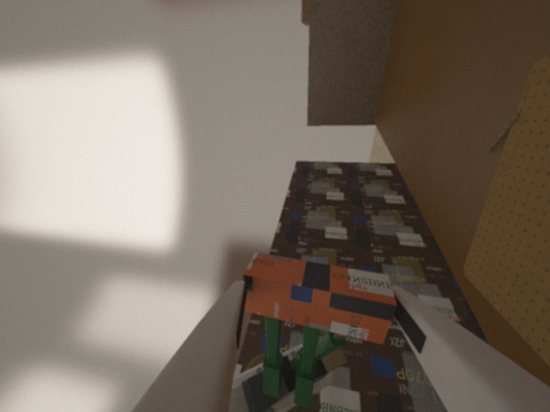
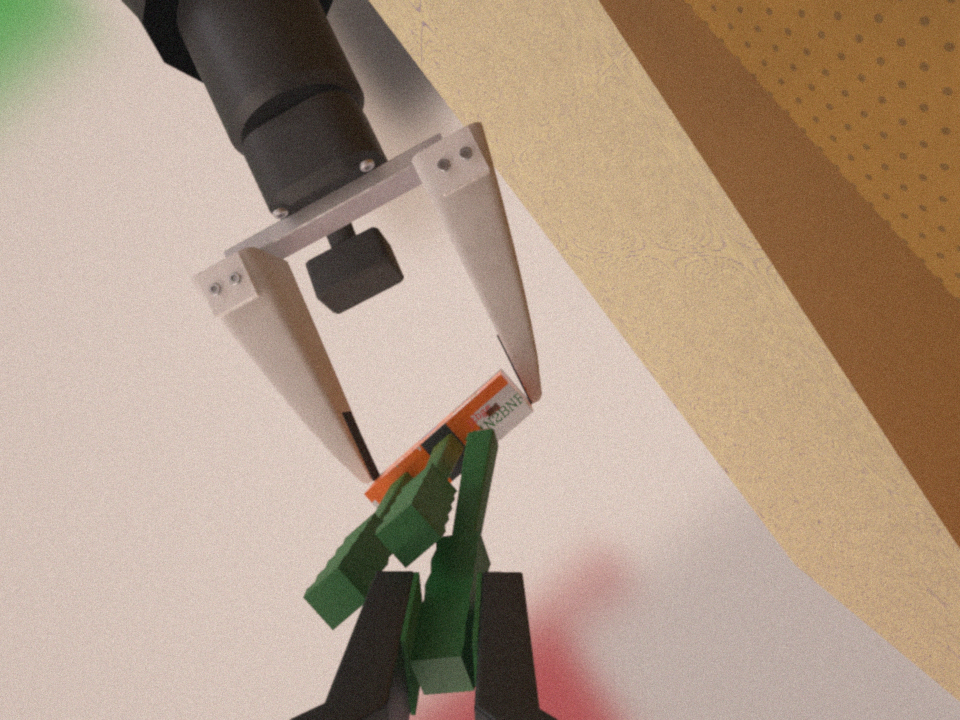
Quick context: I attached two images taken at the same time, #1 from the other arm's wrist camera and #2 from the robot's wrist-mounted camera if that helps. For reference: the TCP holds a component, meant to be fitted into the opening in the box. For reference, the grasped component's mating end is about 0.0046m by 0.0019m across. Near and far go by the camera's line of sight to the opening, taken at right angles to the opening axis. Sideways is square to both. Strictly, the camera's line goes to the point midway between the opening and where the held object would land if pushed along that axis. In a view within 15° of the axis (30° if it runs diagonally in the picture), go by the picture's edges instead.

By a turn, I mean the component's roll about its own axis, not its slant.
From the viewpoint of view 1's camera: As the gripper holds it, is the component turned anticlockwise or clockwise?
Clockwise
